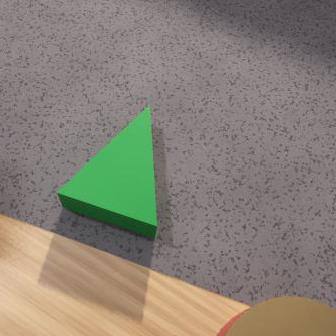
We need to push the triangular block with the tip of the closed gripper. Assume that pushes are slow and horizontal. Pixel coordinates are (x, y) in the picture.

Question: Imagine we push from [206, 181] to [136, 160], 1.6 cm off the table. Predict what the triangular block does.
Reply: It slides, and turns counterclockwise by about 15° (seen from above).
